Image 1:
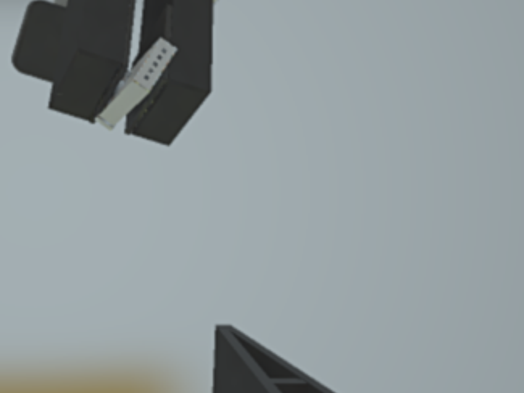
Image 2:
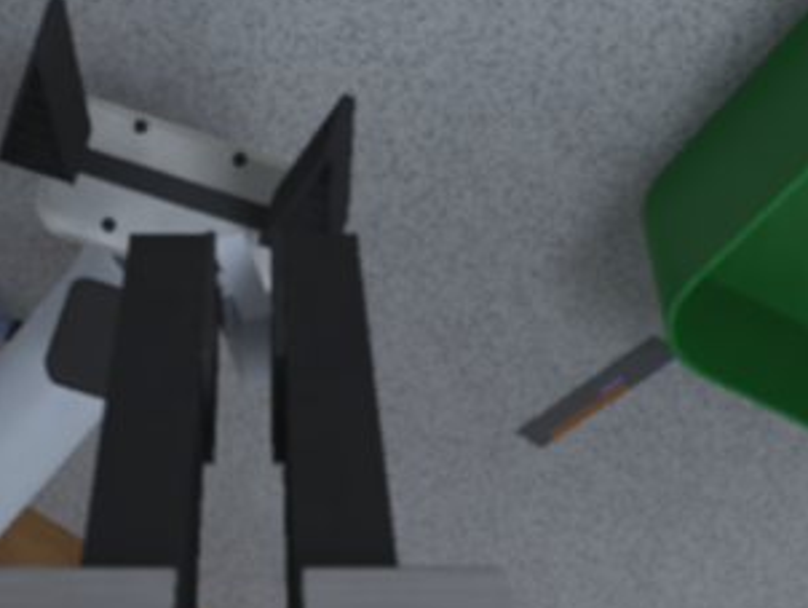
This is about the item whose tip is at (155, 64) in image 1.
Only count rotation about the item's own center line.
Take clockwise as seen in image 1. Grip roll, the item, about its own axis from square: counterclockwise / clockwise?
clockwise

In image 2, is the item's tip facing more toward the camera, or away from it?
away

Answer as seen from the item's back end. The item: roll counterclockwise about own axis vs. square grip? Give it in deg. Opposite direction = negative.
+19
